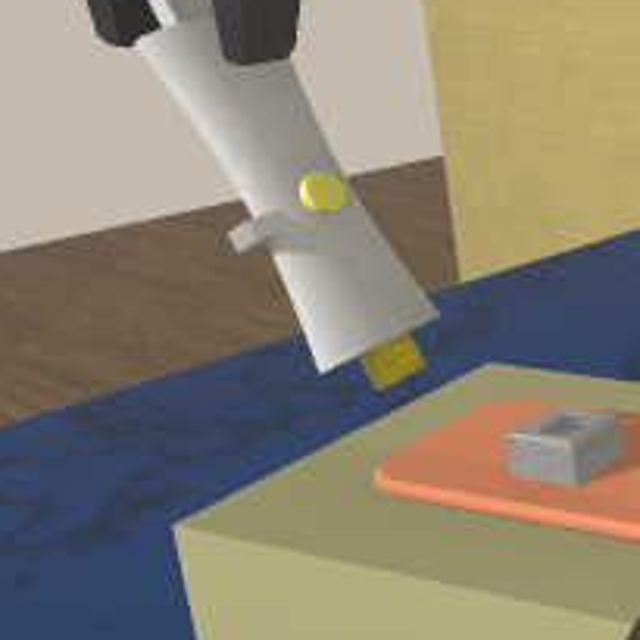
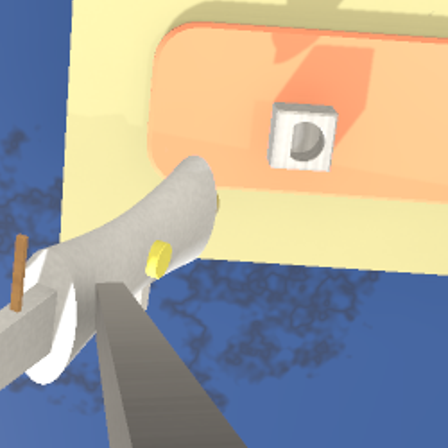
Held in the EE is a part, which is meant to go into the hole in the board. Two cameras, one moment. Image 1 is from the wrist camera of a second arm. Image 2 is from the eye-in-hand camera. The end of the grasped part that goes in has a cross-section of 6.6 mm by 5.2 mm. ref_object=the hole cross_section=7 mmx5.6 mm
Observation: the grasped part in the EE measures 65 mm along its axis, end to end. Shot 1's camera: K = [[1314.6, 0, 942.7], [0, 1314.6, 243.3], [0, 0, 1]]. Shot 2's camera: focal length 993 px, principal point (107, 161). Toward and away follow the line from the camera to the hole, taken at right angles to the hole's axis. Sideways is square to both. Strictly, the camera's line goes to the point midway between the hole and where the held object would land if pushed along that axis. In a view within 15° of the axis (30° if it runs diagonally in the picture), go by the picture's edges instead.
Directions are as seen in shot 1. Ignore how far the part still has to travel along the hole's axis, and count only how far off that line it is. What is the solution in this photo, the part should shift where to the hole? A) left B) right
B
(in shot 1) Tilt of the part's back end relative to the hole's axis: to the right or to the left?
left
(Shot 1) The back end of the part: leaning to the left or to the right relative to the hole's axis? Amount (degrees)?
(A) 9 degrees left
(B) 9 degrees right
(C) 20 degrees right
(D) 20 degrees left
D
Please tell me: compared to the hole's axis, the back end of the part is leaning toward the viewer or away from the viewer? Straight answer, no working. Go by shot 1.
away
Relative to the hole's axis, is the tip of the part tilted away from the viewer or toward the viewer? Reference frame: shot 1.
toward
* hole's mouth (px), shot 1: (563, 423)
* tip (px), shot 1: (402, 378)
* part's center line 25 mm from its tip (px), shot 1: (305, 204)
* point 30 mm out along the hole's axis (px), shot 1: (537, 201)
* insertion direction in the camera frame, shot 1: [0.03, 0.96, 0.28]
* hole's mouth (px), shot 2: (304, 142)
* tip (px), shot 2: (201, 200)
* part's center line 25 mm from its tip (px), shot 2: (133, 251)
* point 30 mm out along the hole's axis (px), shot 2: (340, 204)
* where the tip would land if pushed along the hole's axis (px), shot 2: (198, 185)
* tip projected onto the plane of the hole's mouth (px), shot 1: (410, 433)
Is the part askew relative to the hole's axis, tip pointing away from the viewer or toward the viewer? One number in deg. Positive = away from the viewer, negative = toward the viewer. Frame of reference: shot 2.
12
